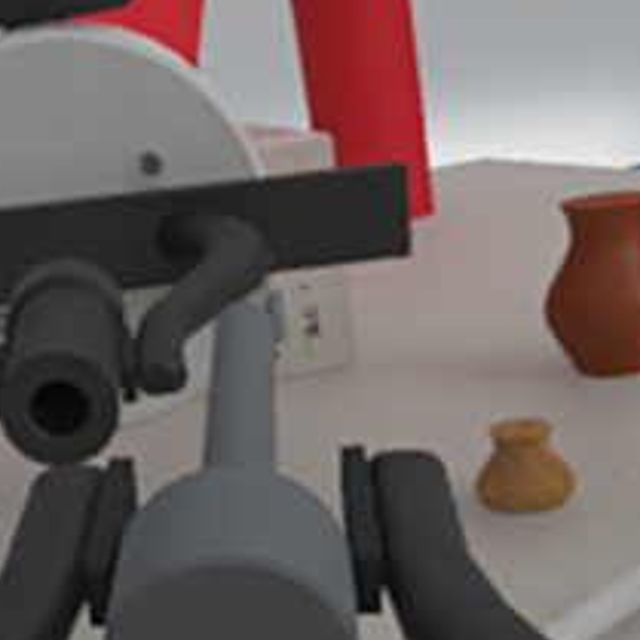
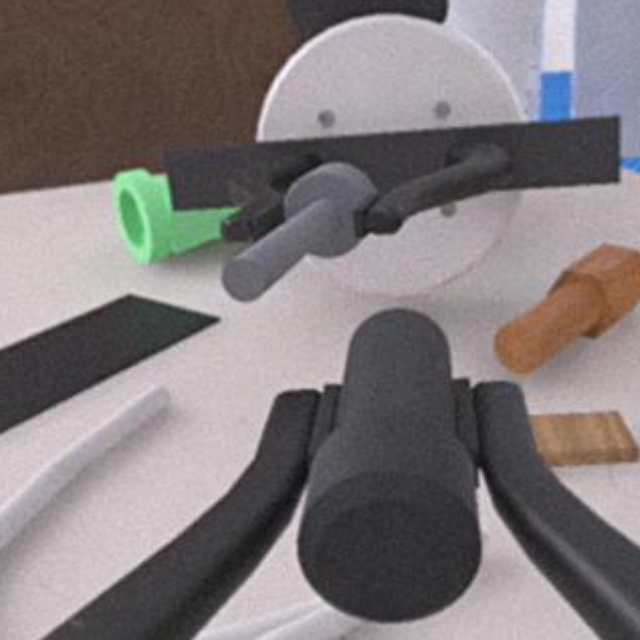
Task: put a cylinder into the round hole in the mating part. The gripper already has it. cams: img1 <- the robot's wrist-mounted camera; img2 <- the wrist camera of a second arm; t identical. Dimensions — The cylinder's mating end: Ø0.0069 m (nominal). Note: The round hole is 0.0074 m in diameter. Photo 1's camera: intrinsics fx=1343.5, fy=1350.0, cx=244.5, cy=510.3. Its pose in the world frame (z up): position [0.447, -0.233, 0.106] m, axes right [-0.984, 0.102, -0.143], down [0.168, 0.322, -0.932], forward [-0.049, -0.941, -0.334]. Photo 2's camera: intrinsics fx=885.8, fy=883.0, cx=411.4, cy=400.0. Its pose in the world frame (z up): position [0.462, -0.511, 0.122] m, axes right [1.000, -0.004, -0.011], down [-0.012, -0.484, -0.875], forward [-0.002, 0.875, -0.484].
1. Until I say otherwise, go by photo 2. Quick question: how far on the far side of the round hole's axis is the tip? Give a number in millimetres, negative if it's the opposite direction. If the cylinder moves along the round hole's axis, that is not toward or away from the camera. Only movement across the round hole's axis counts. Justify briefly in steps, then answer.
Photo 2: tip at (243, 280), round hole at (399, 356)
Photo 1: tip at (244, 330), round hole at (59, 410)
Let g be the gap along the axis, d the offset away from photo 2's camera, and s the offset to the right in photo 2
s ≈ -25.0 mm
In photo 2 it looks 10.3 mm out along the axis: 0.39 g - 0.89 d - 0.23 s = 10.3
In photo 1 it looks -11.2 mm out along the axis: 0.31 g + 0.79 d + 0.53 s = -11.2
Solving: g = 9.3 mm, d = -1.0 mm
Answer: -1.0

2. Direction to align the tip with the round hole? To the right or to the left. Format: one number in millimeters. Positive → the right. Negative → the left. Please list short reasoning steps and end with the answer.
Tip at (243, 280), round hole at (399, 356)
Gap along the axis ≈ 9.3 mm
Pushed straight in, it lands at (231, 301)
Its miss has a component of 176.0 px to the left
Scale that way ≈ 7.03 px/mm
Offset = 176.0 / 7.03 = 25.0 mm
Answer: 25.0

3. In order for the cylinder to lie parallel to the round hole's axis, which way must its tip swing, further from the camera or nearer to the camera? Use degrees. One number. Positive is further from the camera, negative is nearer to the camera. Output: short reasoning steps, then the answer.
Tip at (243, 280)
50 mm back along its center line: (319, 220)
If it were straight, that would be at (287, 203)
The difference has a component of 6.9 px further from the camera
At about 4.83 px/mm, that's 6.9 / 4.83 = 1.4 mm
Its rear end leans asin(1.4 / 50) = 2° that way, so its tip points nearer to the camera
Answer: 2

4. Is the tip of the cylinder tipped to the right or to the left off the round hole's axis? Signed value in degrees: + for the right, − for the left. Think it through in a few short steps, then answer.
Tip at (243, 280)
50 mm back along its center line: (319, 220)
If it were straight, that would be at (287, 203)
The difference has a component of 35.0 px to the right
At about 5.02 px/mm, that's 35.0 / 5.02 = 7.0 mm
Its rear end leans asin(7.0 / 50) = 8° that way, so its tip points to the left
Answer: -8

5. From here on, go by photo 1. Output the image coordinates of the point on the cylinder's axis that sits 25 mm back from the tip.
(241, 415)

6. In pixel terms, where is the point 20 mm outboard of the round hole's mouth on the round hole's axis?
(54, 466)

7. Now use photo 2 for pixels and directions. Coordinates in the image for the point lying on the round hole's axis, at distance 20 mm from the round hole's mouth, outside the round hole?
(401, 309)

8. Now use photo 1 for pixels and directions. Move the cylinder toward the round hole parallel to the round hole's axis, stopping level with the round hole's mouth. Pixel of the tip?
(237, 311)

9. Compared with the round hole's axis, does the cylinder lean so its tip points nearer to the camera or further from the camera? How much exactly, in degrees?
nearer, 4°

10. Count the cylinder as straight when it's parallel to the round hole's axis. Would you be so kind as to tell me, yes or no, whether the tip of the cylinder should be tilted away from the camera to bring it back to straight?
Yes
